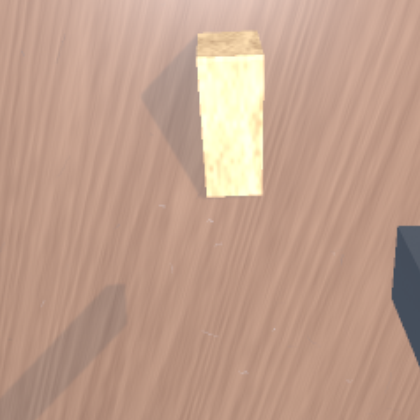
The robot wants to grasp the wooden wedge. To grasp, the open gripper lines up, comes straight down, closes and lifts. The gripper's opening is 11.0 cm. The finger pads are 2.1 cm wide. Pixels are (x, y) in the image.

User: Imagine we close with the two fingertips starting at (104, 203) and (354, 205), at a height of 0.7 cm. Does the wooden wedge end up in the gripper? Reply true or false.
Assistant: false
